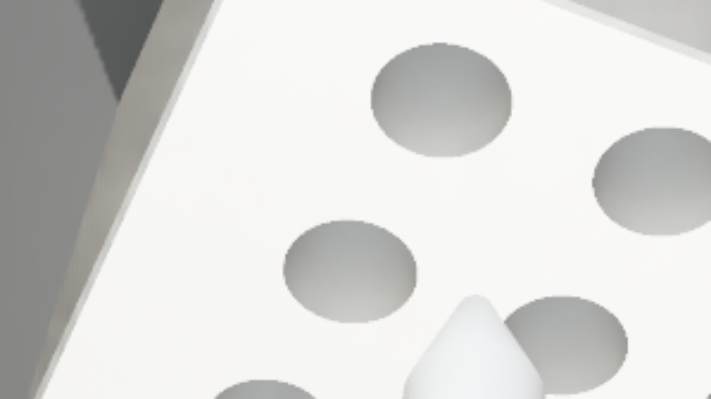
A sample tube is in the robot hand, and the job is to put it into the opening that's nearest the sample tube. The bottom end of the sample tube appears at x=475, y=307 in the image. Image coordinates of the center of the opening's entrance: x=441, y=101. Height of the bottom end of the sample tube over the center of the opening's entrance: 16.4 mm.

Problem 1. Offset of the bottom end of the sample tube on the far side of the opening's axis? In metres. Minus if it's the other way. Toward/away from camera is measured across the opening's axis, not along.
0.0026

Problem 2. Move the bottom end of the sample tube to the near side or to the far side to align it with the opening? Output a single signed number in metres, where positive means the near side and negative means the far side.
0.0026

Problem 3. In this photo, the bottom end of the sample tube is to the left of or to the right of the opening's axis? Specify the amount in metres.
Right, 0.0028 m

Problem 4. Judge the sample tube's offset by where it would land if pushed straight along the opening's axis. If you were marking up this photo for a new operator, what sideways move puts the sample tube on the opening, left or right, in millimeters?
Left, 2.8 mm

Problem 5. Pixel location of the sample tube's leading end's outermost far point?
x=474, y=320

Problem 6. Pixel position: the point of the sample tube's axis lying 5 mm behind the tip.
x=474, y=368

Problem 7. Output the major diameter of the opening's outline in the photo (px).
142 px

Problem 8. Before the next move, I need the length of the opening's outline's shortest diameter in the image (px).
114 px

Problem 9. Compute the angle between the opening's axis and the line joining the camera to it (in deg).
38°

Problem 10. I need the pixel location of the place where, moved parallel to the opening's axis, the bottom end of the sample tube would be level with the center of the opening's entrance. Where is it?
x=481, y=134
